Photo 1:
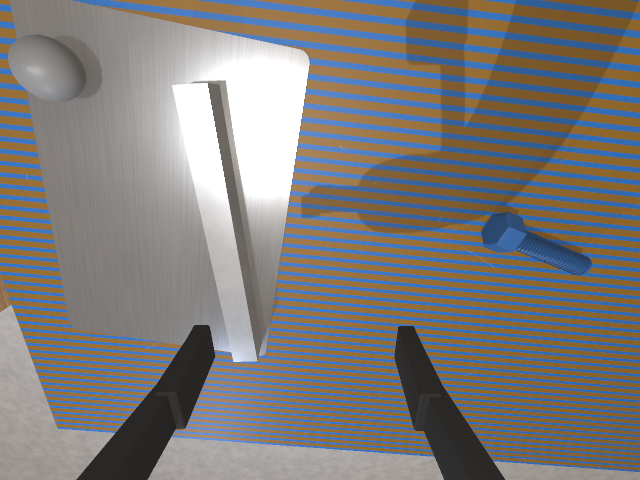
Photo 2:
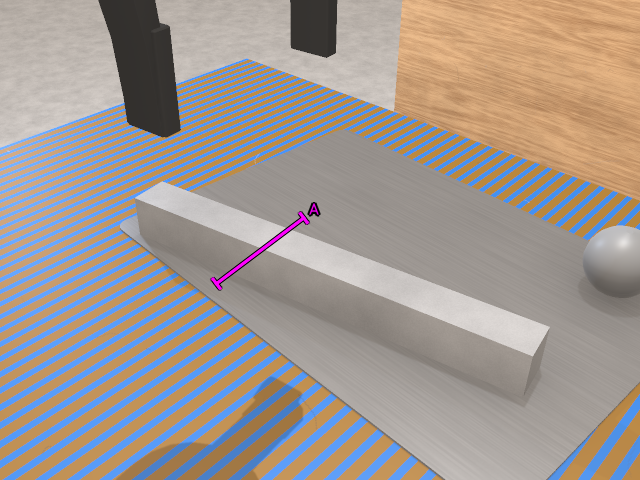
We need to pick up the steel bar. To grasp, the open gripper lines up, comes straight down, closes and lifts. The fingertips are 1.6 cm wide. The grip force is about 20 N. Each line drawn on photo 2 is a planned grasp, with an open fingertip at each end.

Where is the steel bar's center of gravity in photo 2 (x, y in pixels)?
[317, 274]
